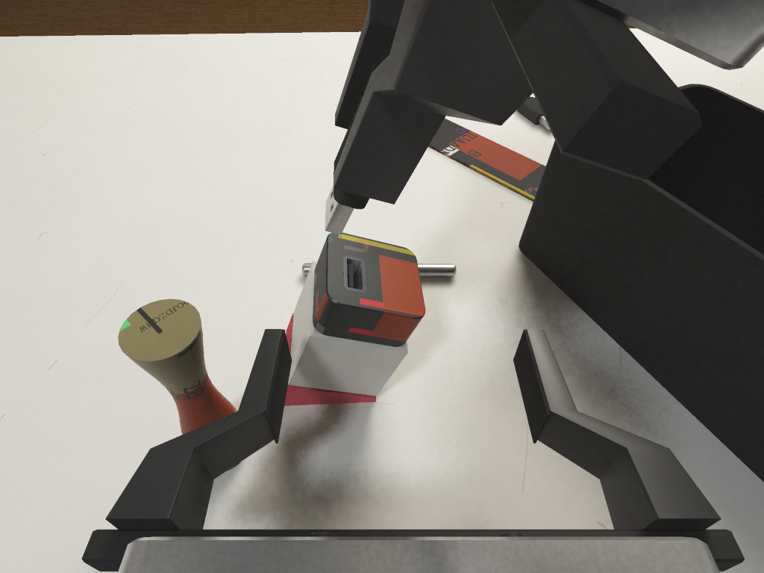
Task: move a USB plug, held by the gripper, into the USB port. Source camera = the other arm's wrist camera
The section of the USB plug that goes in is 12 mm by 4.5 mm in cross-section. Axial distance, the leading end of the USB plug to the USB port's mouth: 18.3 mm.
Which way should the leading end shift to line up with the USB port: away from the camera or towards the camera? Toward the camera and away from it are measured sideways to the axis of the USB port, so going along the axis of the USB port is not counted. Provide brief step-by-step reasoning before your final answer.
Leading end at [332, 218], USB port at [354, 273]
Gap along the axis ≈ 18.3 mm
Pushed straight in, it lands at [315, 263]
Its miss has a component of 5.9 px towards the camera
Scale that way ≈ 2.24 px/mm
Offset = 5.9 / 2.24 = 2.6 mm
So: away
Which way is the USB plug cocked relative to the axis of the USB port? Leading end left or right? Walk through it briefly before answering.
Leading end at [332, 218]
10 mm back along its center line: [345, 191]
If it were straight, that would be at [343, 189]
The difference has a component of 2.3 px right
At about 3.91 px/mm, that's 2.3 / 3.91 = 0.6 mm
Its back end leans asin(0.6 / 10) = 3° that way, so its leading end points left
So: left
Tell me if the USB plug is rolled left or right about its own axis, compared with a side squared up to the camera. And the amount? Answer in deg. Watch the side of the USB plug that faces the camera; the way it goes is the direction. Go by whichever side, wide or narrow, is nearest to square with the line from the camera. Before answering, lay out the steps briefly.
Across its leading end, its midline runs from [325, 216] to [340, 220]
Square to the camera, that would run from [325, 214] to [340, 221]
So it's rolled about 16° right
So: 16° right
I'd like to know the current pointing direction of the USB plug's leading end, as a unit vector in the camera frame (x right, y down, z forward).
[-0.41, 0.60, 0.69]
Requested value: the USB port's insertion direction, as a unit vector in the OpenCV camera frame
[-0.36, 0.65, 0.68]
